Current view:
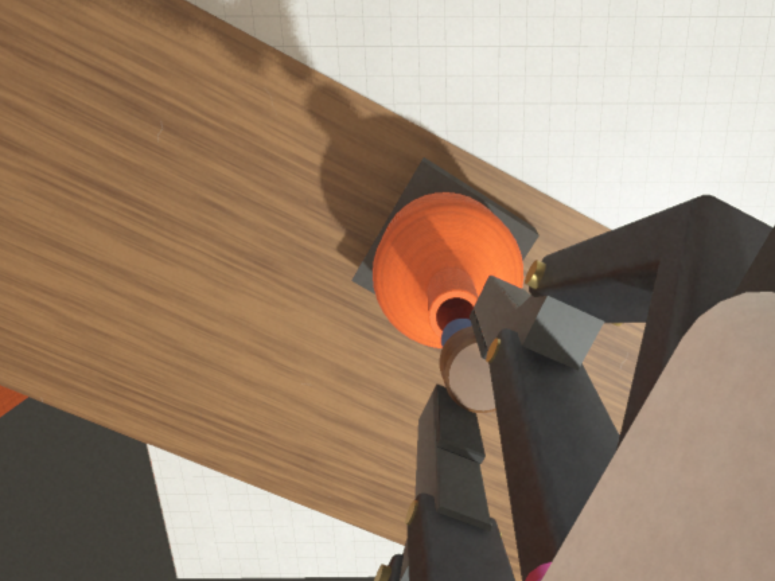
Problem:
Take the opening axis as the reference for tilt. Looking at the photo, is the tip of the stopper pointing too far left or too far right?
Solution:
It's pointing too far left.
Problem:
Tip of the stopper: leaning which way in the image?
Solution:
Left
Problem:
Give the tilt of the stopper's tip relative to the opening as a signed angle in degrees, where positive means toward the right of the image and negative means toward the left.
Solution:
-5°
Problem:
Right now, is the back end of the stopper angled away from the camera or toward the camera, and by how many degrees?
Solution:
Toward the camera, 4 degrees
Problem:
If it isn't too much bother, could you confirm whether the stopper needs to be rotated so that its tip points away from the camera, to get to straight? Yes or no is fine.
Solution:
No
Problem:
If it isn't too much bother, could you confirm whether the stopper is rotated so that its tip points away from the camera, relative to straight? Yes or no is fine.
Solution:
Yes
